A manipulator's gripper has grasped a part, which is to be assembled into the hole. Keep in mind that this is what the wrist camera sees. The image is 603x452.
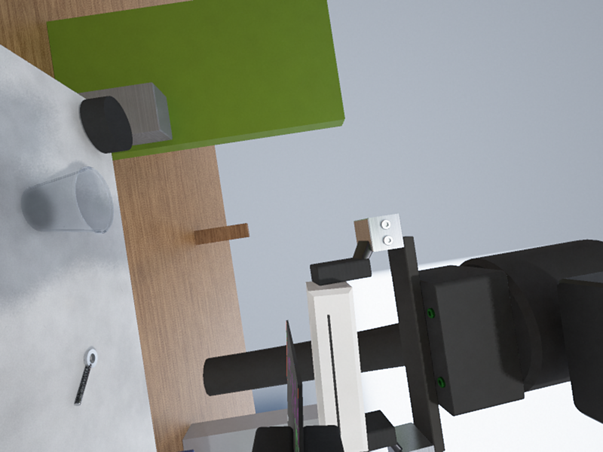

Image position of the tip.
(288, 385)
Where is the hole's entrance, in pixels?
(334, 375)
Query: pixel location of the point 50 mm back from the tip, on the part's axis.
(293, 443)
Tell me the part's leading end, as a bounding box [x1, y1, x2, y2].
[286, 323, 290, 450]
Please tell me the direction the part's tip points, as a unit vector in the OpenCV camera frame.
[-0.07, 0.10, 0.99]
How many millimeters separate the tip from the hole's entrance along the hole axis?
11 mm
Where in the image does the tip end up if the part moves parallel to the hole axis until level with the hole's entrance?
(288, 375)
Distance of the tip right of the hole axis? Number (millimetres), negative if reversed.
-20
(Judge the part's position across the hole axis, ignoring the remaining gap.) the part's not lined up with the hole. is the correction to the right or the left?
to the right
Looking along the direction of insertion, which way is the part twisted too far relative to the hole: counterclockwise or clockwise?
clockwise
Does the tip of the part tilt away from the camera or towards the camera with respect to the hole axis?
away
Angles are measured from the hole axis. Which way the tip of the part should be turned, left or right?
It should be turned to the right.
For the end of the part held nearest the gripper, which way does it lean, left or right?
right
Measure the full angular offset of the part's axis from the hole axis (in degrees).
6°
